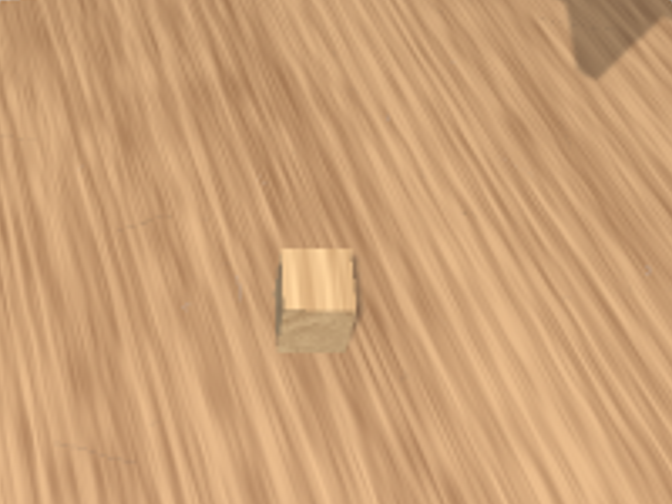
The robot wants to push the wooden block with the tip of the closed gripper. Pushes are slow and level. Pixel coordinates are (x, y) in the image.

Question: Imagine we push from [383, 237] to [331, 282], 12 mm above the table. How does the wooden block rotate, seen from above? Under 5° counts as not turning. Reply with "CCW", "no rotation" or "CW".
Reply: no rotation
